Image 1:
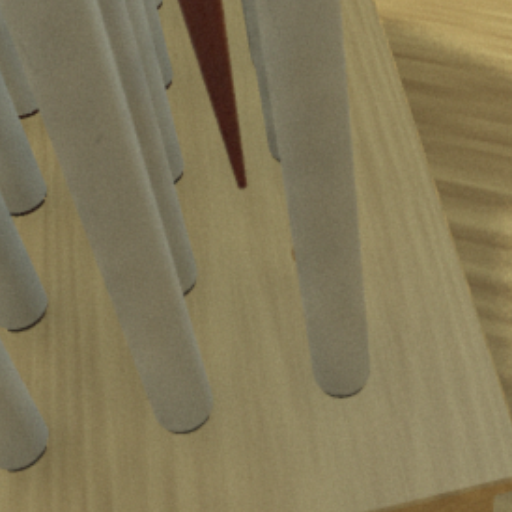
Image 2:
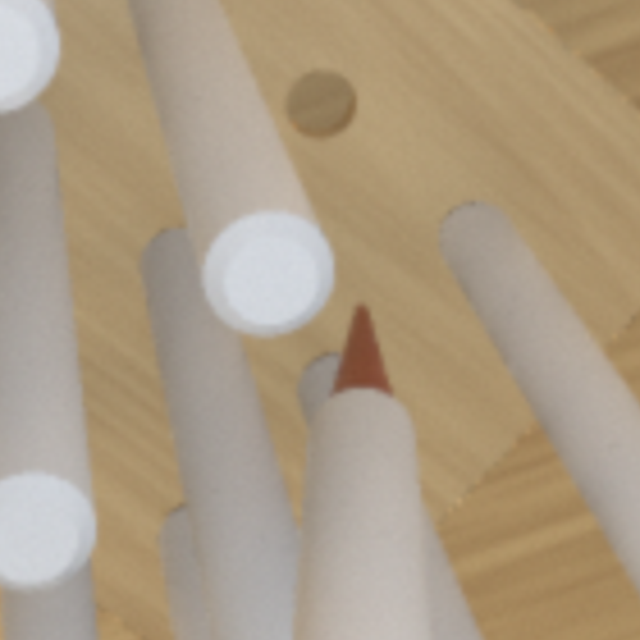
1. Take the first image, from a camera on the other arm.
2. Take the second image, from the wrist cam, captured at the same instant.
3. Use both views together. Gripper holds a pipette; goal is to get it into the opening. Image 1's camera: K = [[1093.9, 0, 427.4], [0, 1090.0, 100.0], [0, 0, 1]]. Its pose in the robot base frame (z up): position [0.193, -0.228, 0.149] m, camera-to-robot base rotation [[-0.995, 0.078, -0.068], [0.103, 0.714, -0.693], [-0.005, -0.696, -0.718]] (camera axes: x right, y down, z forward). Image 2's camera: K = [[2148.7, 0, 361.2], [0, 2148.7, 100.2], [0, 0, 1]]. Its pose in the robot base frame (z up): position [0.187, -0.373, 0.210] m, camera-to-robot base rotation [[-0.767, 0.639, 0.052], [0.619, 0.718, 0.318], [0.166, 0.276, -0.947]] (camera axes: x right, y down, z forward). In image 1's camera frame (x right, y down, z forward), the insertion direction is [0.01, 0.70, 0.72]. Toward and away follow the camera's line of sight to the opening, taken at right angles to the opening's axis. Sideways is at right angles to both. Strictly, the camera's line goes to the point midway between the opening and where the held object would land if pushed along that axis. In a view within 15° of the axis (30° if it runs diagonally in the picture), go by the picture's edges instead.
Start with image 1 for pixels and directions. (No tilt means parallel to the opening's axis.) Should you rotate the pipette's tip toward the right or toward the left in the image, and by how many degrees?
Toward the left, 2°

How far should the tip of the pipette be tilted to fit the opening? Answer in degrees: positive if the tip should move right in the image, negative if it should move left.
-2°

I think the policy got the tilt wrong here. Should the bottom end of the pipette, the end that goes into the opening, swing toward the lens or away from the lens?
away

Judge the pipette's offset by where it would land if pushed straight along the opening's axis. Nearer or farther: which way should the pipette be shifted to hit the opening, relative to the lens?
Farther

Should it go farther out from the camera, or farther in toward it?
Farther out from the camera, 7 mm.
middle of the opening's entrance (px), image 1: (315, 251)
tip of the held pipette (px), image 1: (242, 186)
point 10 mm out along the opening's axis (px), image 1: (309, 204)
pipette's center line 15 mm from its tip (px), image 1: (217, 75)
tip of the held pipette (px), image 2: (361, 309)
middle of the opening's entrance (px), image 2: (321, 104)
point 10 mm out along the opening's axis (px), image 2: (339, 138)
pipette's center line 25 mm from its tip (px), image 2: (361, 406)
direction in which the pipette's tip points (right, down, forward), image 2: [0.00, -0.16, 0.99]
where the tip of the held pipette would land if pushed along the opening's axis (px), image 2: (317, 212)
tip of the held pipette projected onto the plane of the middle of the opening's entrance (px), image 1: (266, 303)

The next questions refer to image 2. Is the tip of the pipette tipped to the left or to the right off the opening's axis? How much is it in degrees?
6° right

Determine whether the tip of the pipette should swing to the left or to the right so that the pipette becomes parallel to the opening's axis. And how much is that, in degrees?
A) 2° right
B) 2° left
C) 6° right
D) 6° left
D

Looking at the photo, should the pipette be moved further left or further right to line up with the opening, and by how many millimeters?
Further right, 4 mm
